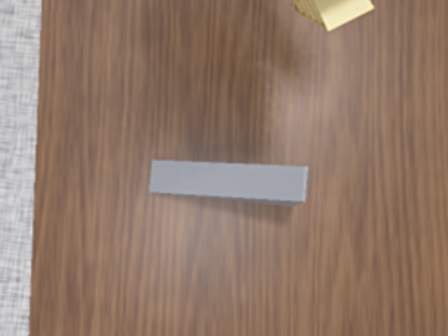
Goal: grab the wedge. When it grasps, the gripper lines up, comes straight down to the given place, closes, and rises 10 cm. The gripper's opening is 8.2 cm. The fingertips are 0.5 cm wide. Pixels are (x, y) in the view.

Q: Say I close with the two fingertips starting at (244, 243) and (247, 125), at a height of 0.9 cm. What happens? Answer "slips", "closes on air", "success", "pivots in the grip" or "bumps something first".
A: success
